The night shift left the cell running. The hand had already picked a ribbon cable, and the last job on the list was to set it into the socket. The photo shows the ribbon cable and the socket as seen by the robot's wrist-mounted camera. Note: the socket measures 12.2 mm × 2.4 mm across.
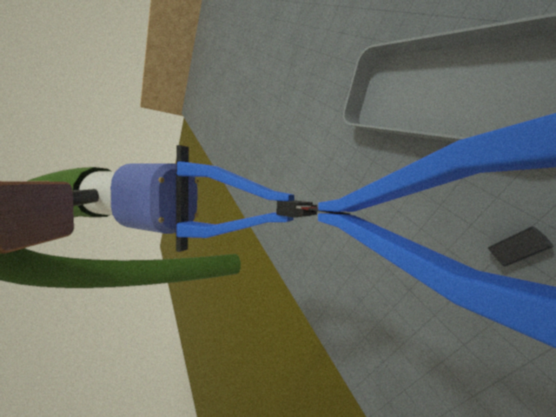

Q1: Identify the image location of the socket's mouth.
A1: (310, 210)
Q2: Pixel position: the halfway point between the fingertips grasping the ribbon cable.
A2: (326, 211)
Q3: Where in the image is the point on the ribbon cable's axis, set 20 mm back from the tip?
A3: (327, 211)
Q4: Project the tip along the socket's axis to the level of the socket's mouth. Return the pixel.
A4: (301, 206)
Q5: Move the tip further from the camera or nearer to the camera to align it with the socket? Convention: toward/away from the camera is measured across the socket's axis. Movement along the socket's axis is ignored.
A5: Further
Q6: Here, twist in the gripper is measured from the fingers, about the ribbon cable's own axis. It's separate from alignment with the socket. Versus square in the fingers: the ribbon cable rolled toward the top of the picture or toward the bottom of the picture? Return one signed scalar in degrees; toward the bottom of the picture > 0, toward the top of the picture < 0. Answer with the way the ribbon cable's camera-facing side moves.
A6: 0
